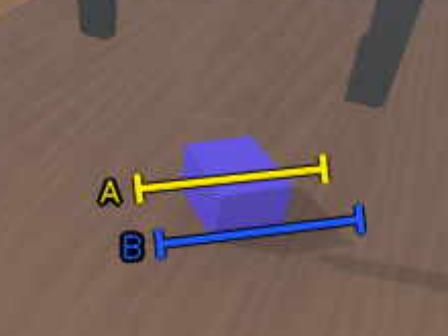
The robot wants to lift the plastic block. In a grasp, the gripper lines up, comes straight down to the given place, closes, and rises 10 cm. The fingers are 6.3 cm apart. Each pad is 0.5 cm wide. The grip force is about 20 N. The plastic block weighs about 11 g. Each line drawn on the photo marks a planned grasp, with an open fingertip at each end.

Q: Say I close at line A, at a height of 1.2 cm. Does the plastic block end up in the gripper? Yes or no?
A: Yes
